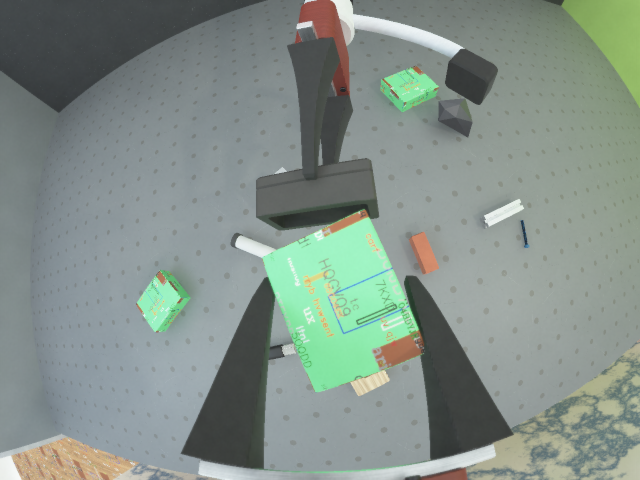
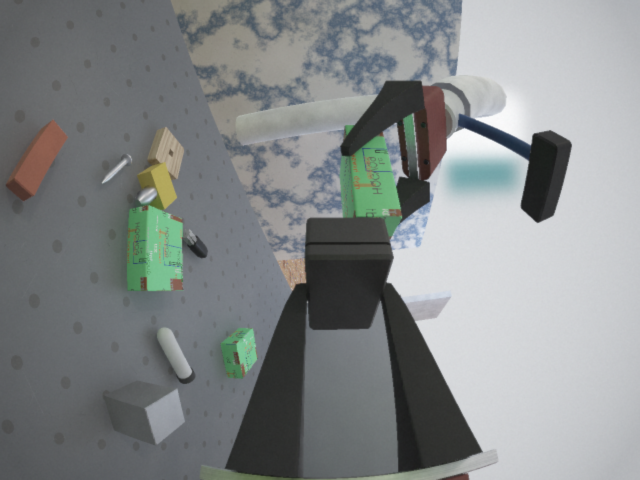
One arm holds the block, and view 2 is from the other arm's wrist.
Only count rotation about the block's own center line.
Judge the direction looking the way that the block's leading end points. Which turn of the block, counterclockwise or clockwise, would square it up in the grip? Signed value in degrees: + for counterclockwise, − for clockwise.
-16
